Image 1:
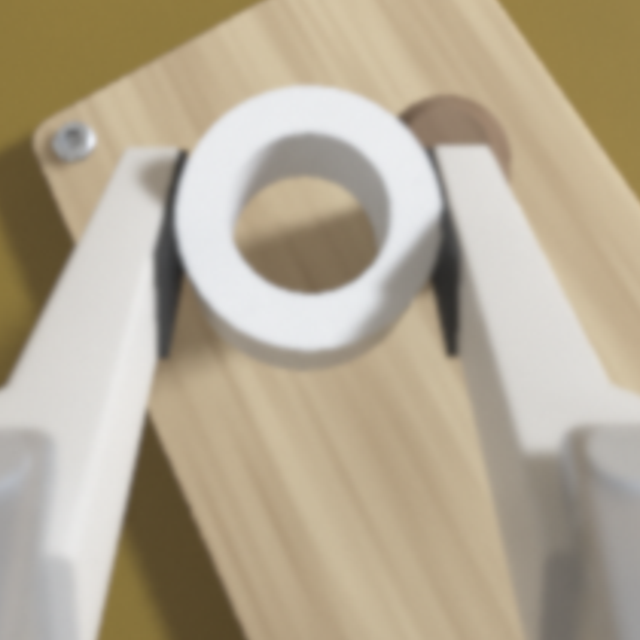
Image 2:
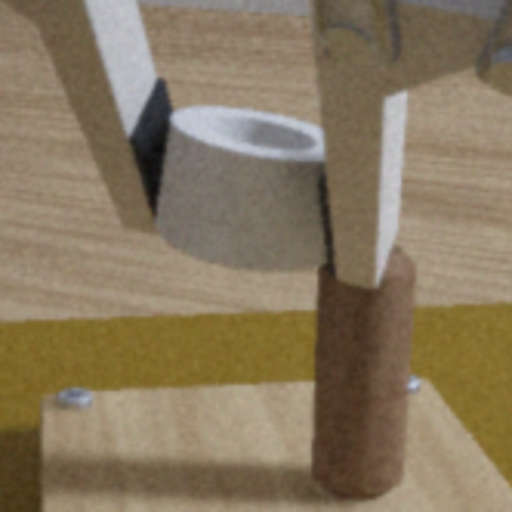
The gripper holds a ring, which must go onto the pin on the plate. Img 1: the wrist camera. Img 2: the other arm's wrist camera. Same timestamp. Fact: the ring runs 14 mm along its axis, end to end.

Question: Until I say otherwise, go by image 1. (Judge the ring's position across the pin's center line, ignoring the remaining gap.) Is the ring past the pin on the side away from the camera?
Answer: No
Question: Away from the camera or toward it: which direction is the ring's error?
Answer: Toward the camera.
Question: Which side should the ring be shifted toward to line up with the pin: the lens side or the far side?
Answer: the far side
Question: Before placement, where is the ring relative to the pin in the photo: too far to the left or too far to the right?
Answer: It's too far to the left.
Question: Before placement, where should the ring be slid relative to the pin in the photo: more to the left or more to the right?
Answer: It should be slid more to the right.
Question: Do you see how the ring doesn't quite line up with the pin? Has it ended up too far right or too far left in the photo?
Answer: It's ended up too far left.
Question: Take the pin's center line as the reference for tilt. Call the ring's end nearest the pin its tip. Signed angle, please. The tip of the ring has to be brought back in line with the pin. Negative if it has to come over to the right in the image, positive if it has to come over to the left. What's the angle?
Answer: -9°
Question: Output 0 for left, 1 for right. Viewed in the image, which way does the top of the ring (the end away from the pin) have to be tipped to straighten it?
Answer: 0
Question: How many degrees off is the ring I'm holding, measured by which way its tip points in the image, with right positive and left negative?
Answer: -9°
